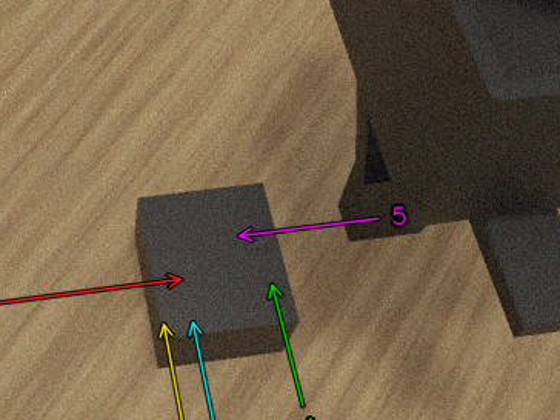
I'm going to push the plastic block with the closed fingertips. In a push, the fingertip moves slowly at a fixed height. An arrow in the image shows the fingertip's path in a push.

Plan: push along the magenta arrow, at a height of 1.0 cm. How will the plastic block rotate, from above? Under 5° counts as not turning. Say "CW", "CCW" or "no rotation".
CCW
